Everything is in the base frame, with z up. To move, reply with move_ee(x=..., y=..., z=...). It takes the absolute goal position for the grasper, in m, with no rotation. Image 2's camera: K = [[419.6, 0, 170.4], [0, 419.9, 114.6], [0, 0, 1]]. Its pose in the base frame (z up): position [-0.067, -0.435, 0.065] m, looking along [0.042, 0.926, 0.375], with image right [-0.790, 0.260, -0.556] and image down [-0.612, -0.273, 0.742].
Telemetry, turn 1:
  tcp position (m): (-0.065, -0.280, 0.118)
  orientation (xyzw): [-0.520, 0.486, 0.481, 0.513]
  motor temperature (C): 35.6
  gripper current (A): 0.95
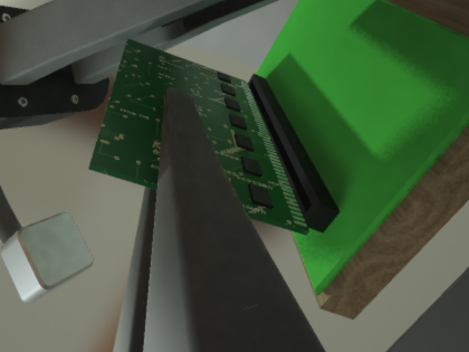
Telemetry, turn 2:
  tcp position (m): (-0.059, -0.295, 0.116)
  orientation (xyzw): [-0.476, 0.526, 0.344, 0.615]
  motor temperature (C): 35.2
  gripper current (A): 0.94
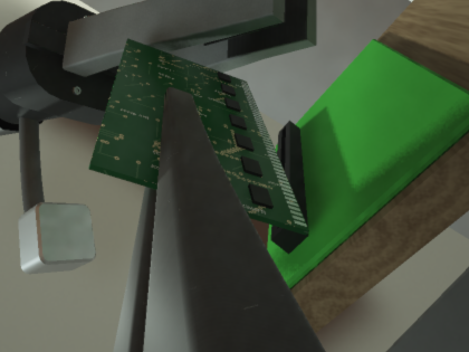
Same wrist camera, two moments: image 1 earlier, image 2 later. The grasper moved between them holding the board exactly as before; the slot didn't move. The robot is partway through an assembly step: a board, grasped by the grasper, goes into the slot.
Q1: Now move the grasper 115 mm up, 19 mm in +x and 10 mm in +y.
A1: move_ee(x=-0.040, y=-0.285, z=0.231)

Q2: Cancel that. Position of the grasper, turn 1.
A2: (-0.065, -0.280, 0.118)
